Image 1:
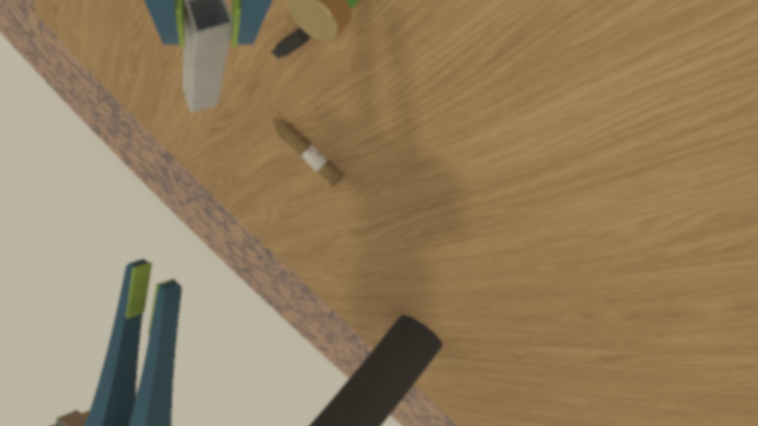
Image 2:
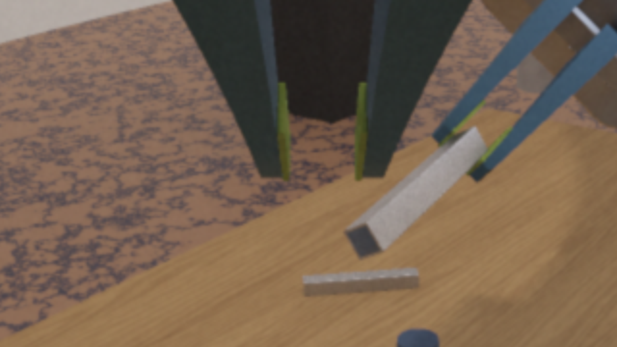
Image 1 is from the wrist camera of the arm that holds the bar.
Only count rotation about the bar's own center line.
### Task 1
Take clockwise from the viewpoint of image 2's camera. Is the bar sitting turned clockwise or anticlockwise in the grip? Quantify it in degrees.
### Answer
clockwise, 17°
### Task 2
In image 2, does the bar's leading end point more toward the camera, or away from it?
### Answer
toward
